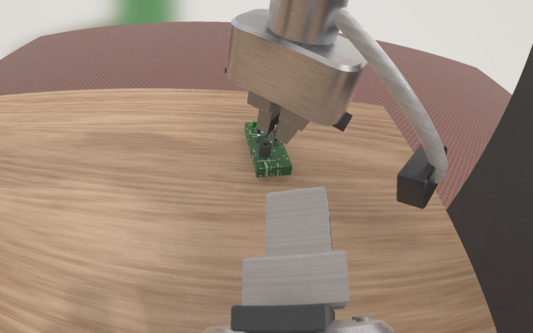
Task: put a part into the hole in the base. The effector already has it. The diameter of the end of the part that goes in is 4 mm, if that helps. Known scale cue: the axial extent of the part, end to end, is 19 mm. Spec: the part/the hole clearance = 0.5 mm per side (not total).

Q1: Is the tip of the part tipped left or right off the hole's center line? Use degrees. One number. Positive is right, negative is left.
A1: -18

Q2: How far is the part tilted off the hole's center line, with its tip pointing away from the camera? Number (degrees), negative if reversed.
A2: +13

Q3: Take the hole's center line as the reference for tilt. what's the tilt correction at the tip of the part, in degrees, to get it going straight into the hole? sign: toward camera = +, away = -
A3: +13°

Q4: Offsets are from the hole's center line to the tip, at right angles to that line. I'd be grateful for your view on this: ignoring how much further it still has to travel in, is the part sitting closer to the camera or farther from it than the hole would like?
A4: farther

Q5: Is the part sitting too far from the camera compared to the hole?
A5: Yes
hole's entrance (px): (265, 144)
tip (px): (269, 139)
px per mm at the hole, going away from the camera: 0.6
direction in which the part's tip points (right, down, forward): [-0.38, 0.53, 0.76]
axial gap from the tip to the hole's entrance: 3 mm
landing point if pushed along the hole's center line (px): (269, 141)
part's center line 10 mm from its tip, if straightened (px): (270, 130)
